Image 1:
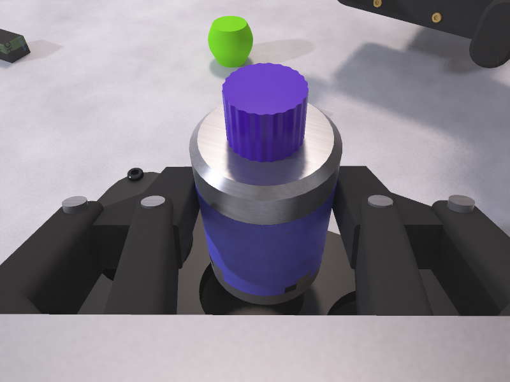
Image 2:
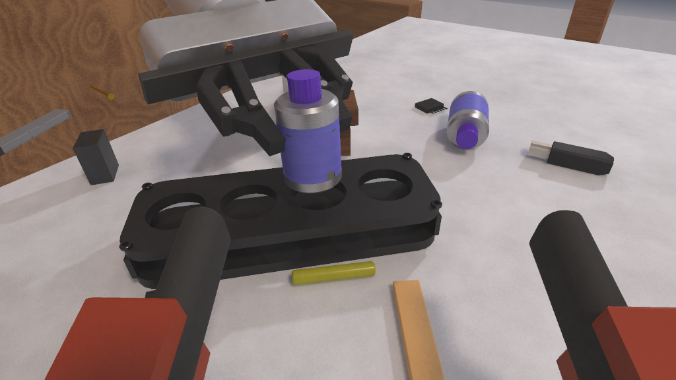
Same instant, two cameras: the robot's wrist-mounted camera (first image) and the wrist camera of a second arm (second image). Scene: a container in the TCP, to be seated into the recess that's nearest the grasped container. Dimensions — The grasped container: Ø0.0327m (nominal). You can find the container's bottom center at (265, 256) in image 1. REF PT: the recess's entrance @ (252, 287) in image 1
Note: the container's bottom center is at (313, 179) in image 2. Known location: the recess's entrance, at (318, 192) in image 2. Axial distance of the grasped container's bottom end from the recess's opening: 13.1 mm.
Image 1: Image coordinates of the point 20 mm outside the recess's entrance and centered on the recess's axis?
(250, 251)
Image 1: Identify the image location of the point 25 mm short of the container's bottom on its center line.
(265, 205)
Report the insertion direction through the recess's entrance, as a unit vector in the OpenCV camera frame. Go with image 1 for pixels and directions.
[0.02, 0.68, 0.73]
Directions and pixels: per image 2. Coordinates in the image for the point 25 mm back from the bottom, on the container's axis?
(309, 140)
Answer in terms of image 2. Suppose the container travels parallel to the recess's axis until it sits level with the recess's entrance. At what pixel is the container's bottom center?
(314, 197)
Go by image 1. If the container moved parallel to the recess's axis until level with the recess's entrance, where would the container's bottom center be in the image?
(265, 279)
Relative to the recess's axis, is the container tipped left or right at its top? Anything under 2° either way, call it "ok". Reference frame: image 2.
ok
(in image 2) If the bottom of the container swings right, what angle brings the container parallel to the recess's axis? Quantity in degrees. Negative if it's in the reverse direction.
-1
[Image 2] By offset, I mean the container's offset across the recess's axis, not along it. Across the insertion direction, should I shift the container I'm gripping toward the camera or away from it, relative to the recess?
I should shift it away from the camera.
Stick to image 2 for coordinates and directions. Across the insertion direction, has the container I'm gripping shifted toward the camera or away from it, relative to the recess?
It has shifted toward the camera.
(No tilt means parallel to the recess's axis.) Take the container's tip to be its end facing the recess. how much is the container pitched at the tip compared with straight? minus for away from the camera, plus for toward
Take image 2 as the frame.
+2°
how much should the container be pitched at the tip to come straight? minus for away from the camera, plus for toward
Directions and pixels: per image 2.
-2°
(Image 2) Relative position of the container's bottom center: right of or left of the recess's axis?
left
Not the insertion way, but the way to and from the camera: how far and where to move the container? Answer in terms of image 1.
2.8 mm closer to the camera
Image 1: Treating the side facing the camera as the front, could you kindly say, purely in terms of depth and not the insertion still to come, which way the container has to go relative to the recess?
Toward the front
